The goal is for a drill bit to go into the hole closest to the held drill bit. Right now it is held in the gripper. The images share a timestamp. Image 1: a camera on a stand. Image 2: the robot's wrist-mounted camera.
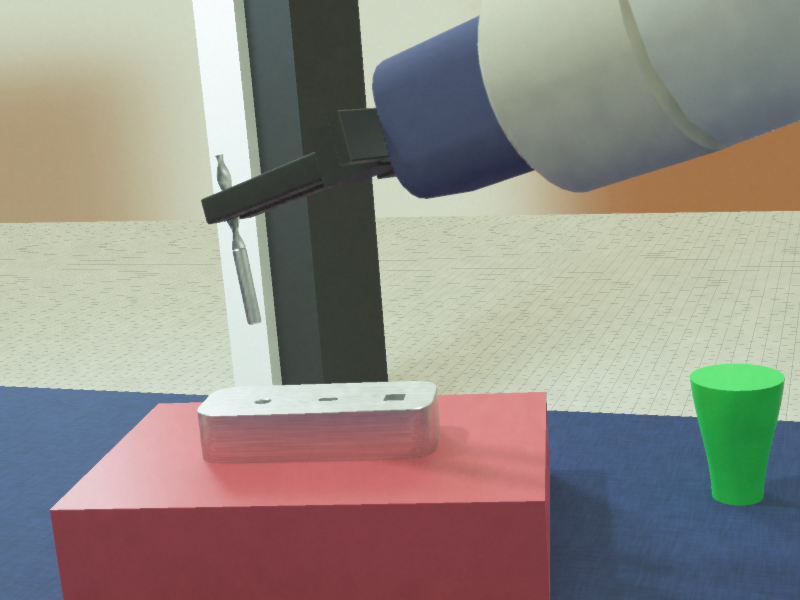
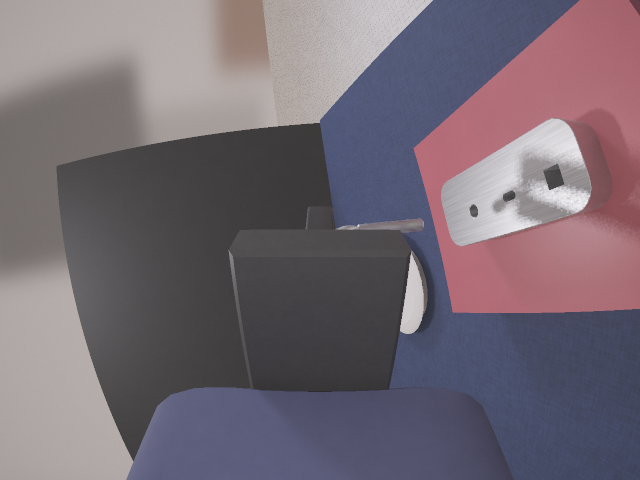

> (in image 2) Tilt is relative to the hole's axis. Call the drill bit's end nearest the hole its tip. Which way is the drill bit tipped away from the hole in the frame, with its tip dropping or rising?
dropping

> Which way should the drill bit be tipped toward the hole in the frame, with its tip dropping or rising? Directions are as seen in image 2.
rising

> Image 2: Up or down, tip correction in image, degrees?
Up 4°

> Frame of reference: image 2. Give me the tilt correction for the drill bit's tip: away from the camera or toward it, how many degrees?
Away from the camera, 8°

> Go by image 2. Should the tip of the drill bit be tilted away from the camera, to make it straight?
Yes

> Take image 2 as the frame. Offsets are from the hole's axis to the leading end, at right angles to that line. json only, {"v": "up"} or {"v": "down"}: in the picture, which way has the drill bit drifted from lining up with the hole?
{"v": "down"}

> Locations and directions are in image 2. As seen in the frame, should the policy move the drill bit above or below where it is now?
Above

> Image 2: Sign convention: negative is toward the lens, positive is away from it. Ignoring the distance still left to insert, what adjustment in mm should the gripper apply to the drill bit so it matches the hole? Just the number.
1.1
